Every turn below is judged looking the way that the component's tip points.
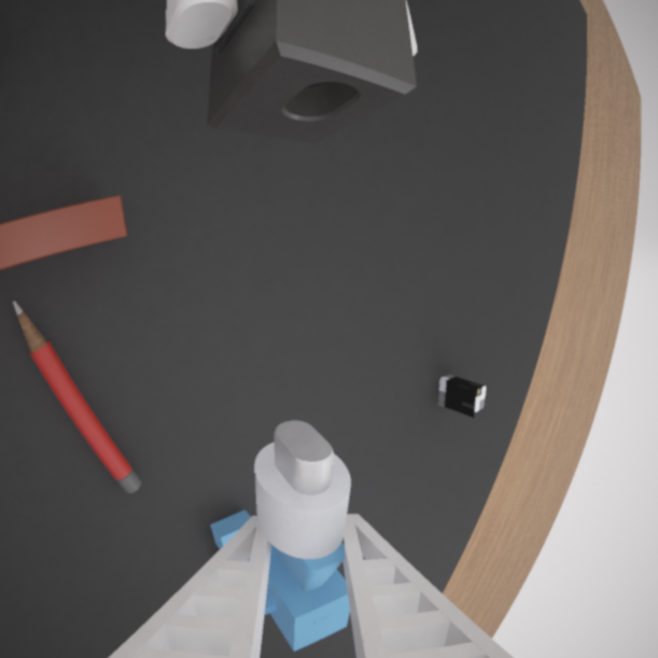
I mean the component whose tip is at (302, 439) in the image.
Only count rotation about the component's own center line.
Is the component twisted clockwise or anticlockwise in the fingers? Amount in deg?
Clockwise, 28.8 degrees
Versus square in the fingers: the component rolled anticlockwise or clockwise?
Clockwise
